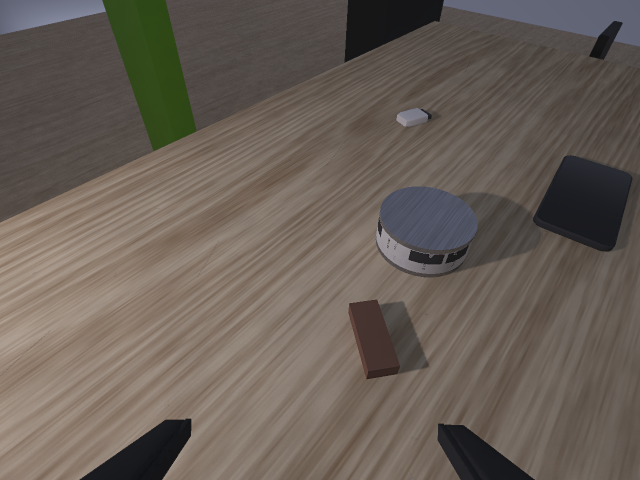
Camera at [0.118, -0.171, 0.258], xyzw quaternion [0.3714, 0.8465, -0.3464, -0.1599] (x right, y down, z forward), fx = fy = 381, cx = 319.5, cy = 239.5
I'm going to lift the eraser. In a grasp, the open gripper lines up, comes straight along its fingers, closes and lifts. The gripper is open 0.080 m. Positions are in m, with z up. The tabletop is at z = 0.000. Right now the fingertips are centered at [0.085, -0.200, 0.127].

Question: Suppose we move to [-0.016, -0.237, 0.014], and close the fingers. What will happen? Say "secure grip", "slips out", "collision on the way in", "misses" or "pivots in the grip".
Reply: slips out
